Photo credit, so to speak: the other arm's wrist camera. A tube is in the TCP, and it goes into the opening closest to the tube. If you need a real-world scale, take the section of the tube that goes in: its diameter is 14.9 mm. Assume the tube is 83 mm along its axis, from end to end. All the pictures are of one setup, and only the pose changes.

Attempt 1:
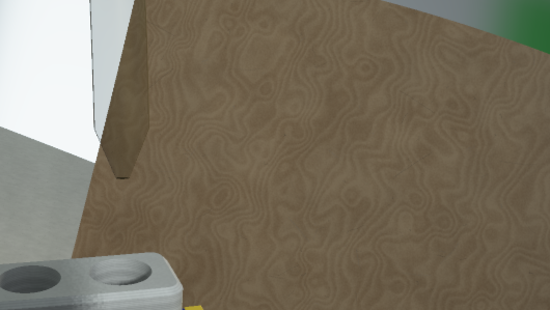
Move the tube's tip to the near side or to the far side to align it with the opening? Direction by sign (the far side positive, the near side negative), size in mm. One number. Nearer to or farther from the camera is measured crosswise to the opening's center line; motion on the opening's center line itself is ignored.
-6.3
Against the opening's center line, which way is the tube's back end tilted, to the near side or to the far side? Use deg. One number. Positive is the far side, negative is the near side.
+8
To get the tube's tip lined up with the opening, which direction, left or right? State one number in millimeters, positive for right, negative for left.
-1.0
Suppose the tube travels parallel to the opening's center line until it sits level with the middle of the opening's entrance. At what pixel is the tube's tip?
[123, 261]

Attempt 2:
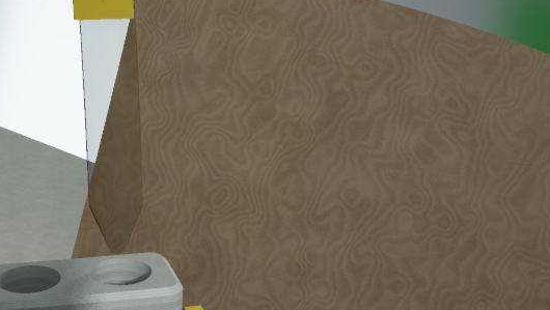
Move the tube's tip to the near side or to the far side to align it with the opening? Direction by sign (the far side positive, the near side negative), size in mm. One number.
-5.7
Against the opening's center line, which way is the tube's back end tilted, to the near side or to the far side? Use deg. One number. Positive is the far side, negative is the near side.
+6
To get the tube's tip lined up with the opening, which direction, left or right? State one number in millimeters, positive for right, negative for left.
+0.7
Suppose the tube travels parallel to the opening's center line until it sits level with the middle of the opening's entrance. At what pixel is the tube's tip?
[117, 262]

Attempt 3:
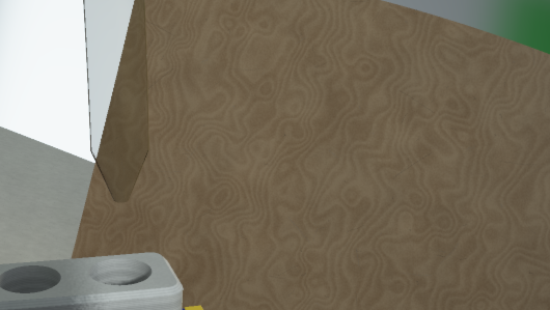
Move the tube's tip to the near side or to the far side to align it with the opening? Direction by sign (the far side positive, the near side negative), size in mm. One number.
+1.1
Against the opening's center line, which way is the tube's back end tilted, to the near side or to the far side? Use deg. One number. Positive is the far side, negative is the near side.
0
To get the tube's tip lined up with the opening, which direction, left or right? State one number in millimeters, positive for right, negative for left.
-0.5
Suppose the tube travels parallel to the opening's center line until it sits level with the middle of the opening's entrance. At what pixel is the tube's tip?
[122, 272]

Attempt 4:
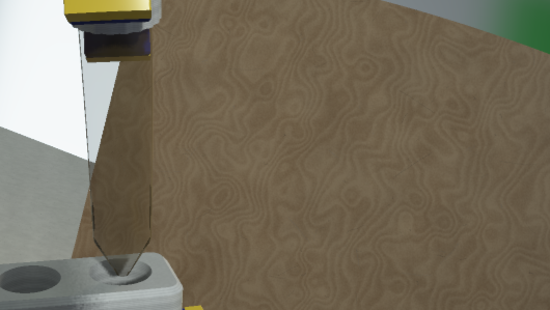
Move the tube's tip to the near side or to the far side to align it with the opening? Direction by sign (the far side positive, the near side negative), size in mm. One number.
+2.1
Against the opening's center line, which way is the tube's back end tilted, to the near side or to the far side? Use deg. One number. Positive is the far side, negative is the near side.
-21
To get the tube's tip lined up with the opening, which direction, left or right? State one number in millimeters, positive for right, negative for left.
-0.7
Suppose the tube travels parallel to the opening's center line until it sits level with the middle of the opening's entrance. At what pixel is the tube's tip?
[122, 274]

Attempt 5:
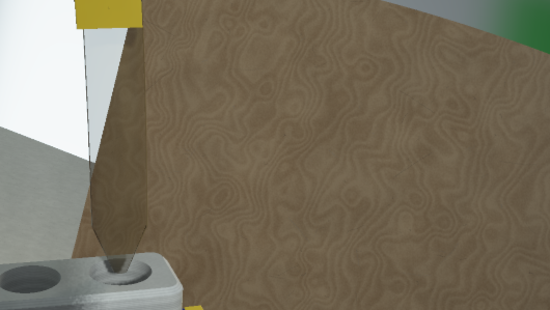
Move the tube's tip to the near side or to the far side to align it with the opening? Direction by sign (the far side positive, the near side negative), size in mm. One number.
0.0
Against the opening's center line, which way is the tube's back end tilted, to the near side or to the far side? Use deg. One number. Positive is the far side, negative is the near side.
0
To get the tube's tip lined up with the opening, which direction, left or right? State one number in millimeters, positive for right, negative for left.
0.0
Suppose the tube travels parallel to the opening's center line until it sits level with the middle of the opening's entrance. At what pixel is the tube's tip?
[120, 271]

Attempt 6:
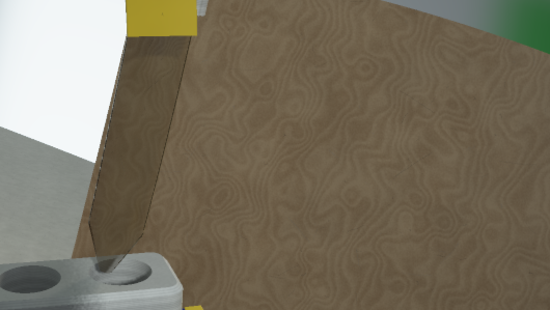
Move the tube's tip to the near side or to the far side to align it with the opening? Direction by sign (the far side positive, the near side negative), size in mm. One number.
-0.1
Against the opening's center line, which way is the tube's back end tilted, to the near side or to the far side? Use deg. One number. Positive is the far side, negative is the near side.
-7
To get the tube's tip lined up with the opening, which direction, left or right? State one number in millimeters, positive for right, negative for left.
+4.0
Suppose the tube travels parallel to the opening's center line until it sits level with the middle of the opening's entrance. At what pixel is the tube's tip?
[105, 271]
